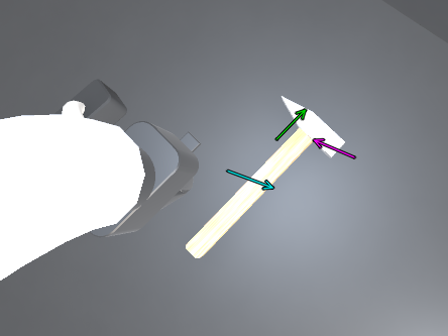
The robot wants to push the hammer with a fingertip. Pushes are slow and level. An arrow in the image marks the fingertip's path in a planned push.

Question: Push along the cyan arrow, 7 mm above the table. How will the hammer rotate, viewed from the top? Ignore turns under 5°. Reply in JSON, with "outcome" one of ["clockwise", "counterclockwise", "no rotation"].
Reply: {"outcome": "counterclockwise"}
